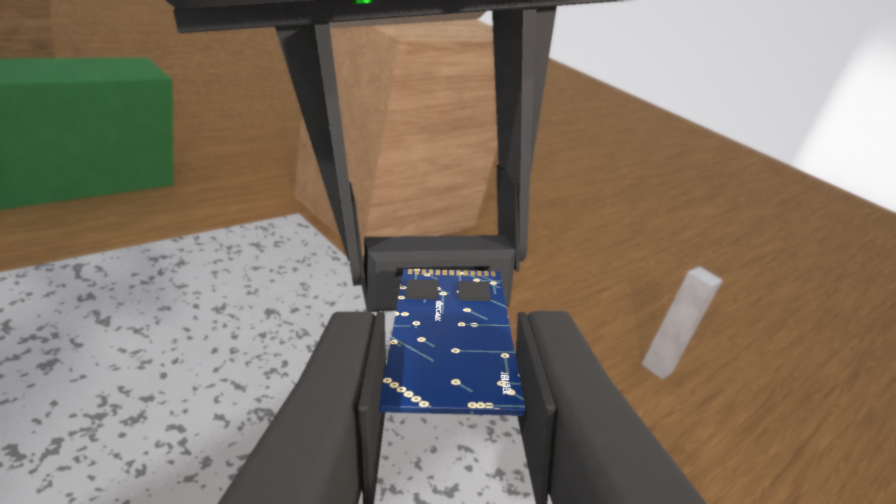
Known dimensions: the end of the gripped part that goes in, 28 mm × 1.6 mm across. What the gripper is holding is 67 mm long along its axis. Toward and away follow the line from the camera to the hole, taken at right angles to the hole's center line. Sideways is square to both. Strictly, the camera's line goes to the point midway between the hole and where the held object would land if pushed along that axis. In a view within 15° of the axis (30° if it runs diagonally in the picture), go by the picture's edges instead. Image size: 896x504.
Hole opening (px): (443,272)
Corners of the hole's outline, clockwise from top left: (397,269), (489,267), (488,275), (396,277)
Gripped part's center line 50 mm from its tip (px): (451,363)
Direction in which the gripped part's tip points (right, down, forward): [0.00, -0.36, 0.93]
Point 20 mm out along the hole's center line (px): (458,300)
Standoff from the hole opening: 10.8 mm
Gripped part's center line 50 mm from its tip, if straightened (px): (500,361)
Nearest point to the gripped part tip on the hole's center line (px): (451,286)
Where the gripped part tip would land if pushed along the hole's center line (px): (444,258)

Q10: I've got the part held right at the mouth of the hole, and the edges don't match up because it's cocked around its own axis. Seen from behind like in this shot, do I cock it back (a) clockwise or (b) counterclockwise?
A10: a

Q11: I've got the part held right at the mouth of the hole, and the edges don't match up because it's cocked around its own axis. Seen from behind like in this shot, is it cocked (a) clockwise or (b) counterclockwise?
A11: b

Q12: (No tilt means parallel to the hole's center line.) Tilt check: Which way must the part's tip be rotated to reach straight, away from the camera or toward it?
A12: The tip must be rotated 6° toward the camera.

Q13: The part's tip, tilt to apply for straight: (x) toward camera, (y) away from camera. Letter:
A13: x

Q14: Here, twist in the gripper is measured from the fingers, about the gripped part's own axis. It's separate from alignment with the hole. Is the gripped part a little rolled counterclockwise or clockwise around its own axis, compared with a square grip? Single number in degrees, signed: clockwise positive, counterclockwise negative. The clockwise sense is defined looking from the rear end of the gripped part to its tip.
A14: 1

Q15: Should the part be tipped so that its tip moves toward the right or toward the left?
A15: Its tip should move toward the left.

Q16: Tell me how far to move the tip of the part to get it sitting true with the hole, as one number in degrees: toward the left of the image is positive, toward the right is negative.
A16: 11°

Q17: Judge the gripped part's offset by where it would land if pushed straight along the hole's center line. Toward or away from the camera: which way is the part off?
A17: Toward the camera
